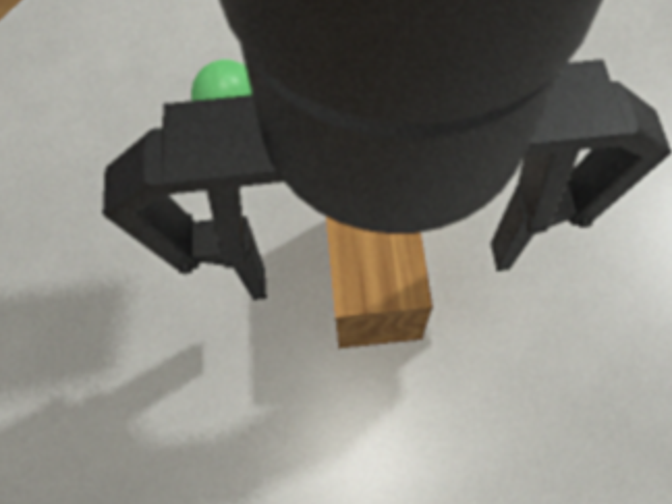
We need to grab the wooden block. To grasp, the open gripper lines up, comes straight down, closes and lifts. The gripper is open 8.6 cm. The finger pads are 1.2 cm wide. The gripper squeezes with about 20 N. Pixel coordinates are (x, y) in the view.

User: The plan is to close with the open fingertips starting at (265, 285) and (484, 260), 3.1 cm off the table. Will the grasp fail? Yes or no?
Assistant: No
